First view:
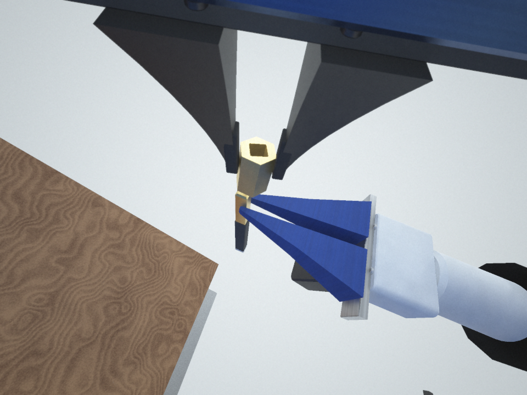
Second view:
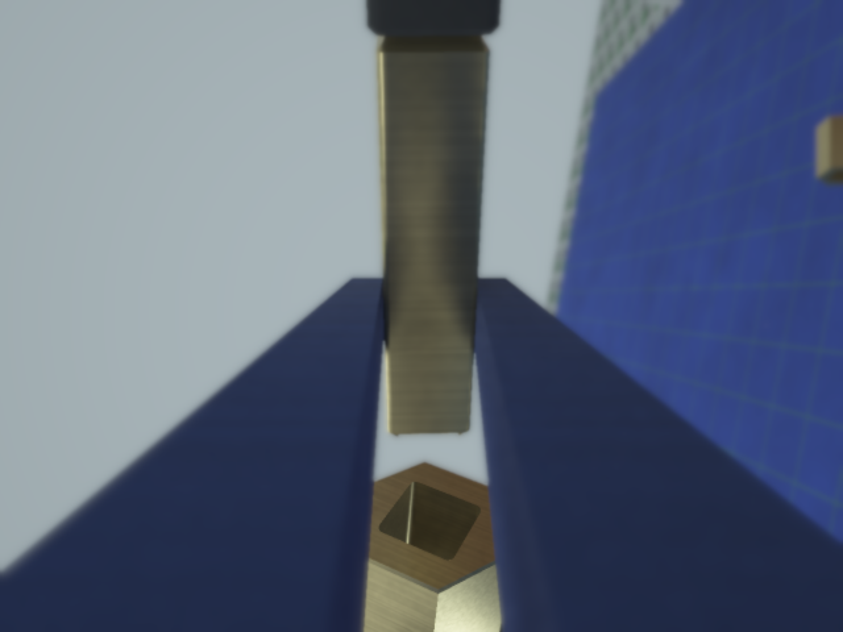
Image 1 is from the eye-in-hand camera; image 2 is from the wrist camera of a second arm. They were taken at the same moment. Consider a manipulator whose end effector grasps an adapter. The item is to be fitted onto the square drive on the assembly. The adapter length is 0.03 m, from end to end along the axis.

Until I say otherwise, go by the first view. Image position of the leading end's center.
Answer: [251, 184]
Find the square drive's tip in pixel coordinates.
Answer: [243, 191]
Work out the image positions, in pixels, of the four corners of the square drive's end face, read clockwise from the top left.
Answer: [241, 185], [251, 189], [246, 197], [236, 193]
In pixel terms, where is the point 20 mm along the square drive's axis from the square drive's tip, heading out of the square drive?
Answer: [244, 173]
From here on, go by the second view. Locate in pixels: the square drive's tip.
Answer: [427, 414]
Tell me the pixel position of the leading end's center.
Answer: [430, 518]
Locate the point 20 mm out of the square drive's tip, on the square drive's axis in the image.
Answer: [426, 529]
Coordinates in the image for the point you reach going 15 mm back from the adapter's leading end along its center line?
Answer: [422, 601]
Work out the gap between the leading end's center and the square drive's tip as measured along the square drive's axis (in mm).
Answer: 12.2
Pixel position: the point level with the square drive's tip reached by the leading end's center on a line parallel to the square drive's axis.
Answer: [432, 444]
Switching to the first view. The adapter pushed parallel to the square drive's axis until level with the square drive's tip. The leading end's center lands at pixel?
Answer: [250, 194]
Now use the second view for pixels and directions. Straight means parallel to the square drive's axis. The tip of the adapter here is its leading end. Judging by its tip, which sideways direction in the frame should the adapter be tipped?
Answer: Left
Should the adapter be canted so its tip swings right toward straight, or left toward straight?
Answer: Left
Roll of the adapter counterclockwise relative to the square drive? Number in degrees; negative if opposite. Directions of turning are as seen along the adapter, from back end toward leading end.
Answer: 28
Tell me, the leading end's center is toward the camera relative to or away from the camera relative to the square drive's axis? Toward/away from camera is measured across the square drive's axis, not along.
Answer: toward
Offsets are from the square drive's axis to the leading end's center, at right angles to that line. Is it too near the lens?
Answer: Yes
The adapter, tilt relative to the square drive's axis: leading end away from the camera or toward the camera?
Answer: away
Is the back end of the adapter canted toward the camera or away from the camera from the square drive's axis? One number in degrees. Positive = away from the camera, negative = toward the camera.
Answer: -3
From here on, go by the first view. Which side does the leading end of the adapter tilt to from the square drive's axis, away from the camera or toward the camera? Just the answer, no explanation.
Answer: toward
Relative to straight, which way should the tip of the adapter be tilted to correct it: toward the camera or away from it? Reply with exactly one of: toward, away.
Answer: away
